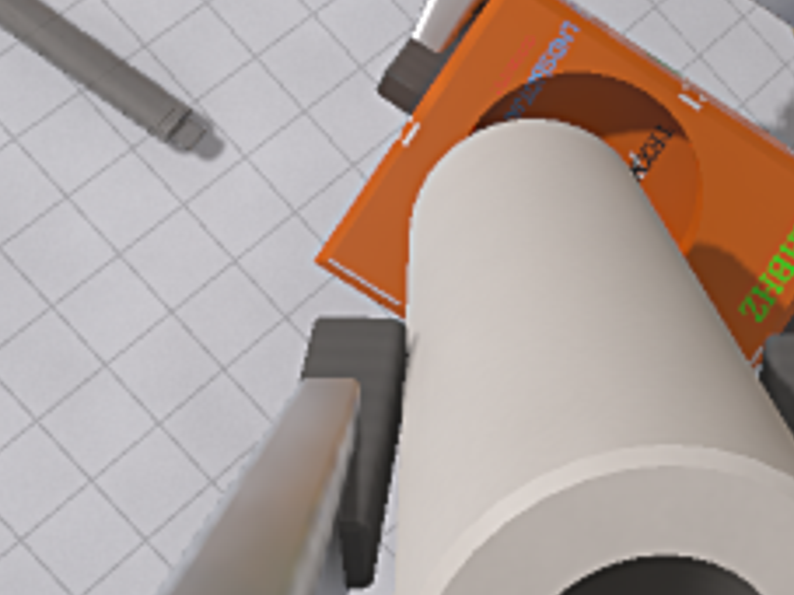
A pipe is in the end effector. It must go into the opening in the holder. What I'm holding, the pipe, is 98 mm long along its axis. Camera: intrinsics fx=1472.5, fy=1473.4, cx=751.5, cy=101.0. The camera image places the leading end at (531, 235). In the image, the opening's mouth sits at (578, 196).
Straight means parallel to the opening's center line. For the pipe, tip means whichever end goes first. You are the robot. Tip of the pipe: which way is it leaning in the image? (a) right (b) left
b
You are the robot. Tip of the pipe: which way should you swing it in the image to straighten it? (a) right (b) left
a
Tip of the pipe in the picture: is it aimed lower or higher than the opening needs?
higher
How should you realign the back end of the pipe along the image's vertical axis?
Tilt it up
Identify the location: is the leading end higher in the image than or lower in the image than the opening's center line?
Lower
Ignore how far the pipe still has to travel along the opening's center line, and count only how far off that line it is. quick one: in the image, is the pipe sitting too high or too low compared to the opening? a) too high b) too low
b
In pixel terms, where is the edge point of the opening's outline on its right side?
(703, 195)
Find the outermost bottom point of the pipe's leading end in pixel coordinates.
(532, 348)
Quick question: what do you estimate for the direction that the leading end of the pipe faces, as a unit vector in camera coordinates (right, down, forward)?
[-0.21, -0.17, 0.96]
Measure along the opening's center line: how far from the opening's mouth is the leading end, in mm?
Unclear when looking along the axis: probably 10 to 31 mm. A look from the side would help.
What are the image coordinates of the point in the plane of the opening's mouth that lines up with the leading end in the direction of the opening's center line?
(540, 206)
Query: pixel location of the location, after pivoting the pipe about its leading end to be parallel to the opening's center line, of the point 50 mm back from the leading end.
(501, 334)
